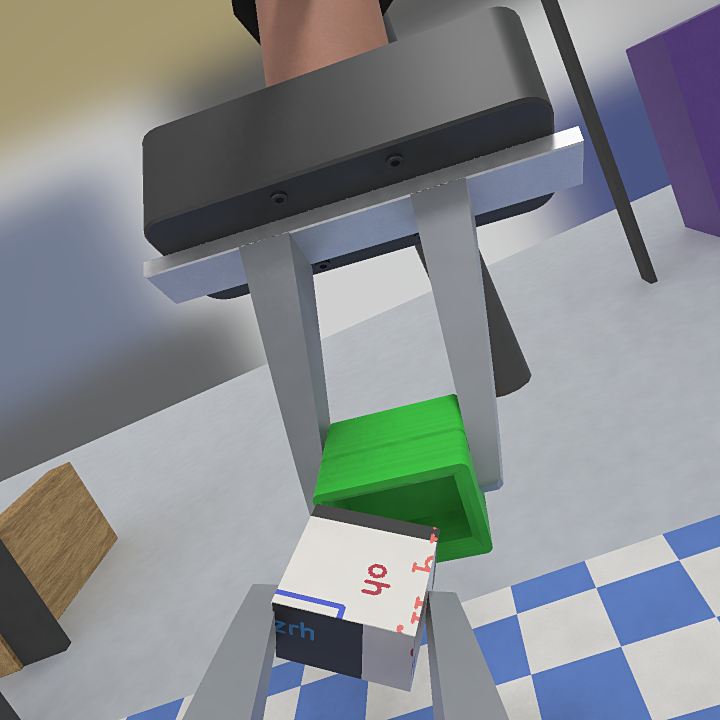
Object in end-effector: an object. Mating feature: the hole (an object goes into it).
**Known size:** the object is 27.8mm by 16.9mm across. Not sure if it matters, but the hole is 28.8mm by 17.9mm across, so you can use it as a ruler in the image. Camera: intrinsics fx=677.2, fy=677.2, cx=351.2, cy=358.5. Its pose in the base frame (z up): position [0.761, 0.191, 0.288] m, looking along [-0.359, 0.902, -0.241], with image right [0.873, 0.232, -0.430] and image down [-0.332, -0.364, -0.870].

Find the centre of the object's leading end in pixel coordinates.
[375, 542]
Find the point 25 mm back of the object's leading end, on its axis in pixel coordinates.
[345, 635]
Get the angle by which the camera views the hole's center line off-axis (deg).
39 degrees
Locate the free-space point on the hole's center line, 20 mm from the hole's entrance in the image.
[401, 587]
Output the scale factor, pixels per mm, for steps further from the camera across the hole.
3.5
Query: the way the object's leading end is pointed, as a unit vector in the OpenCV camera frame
[0.27, -0.50, 0.82]
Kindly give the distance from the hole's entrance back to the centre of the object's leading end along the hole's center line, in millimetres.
5.1 mm
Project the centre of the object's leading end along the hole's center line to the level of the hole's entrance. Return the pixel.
[377, 528]
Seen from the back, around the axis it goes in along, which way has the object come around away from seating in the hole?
Clockwise
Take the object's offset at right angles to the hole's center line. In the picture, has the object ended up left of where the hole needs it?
Yes
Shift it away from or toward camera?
Toward
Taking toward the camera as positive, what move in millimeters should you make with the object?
1.6 mm
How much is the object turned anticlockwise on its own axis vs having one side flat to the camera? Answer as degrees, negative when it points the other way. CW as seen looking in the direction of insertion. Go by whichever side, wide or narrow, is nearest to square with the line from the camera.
11
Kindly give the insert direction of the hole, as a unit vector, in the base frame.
[-0.11, 0.99, 0.12]
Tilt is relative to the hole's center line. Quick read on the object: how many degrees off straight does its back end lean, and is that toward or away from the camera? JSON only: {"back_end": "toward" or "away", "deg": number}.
{"back_end": "away", "deg": 6}
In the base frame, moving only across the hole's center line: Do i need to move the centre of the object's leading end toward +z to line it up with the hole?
No
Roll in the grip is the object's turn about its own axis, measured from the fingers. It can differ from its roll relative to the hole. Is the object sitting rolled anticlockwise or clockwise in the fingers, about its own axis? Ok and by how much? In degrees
Anticlockwise, 1 degree
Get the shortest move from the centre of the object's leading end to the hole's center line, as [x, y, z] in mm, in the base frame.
[6.0, 0.8, -1.3]
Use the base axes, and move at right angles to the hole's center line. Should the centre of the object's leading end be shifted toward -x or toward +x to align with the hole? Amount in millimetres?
+x, 6.0 mm
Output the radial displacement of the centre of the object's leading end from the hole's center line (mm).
6.2 mm
